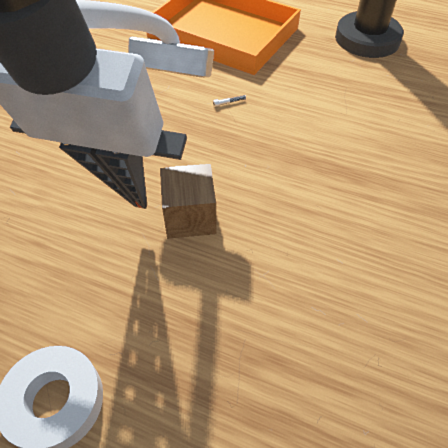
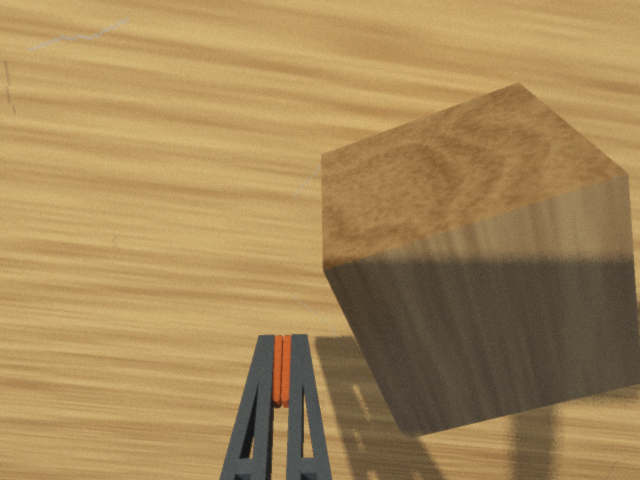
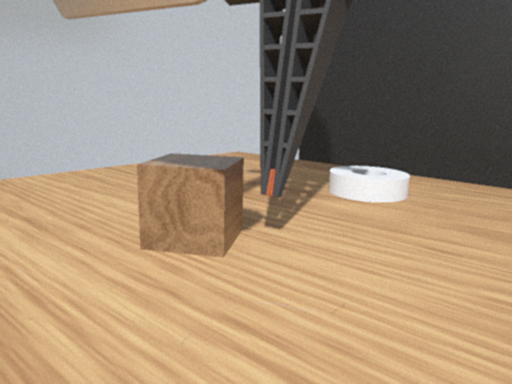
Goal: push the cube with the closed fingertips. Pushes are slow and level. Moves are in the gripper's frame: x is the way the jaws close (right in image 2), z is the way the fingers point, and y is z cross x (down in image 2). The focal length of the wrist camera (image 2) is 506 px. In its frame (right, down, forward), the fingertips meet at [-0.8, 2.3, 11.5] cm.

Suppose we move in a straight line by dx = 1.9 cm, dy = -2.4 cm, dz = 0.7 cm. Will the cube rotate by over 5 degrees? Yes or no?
Yes
